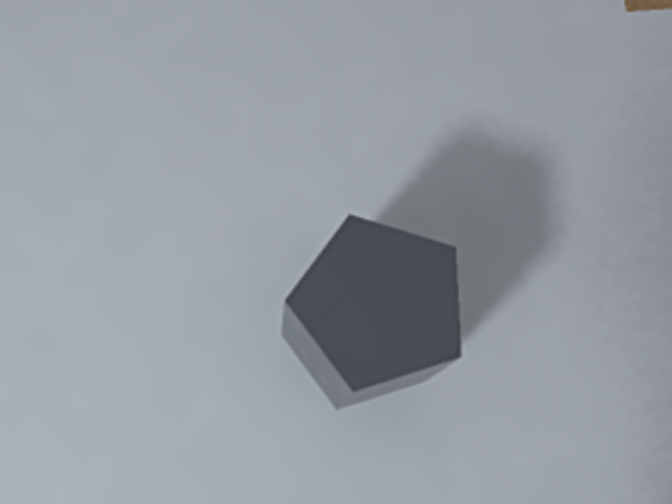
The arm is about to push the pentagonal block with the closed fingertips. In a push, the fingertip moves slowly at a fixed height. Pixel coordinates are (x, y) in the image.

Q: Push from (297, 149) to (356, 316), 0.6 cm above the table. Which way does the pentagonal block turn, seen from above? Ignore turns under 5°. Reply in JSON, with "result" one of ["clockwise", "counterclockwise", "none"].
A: {"result": "none"}
